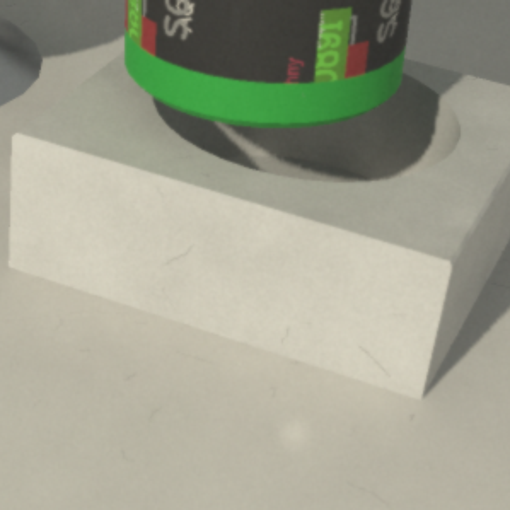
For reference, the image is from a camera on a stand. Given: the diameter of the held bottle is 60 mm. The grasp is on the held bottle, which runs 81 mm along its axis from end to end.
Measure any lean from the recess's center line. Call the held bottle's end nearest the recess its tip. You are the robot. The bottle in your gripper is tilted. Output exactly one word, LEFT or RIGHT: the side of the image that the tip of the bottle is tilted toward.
RIGHT
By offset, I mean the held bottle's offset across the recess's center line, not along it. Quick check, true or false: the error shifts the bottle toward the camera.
True
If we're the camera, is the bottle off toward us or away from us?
toward us
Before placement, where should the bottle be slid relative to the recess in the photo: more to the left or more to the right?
It should be slid more to the right.
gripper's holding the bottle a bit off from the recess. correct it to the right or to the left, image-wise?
to the right
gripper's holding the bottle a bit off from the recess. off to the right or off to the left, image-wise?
to the left
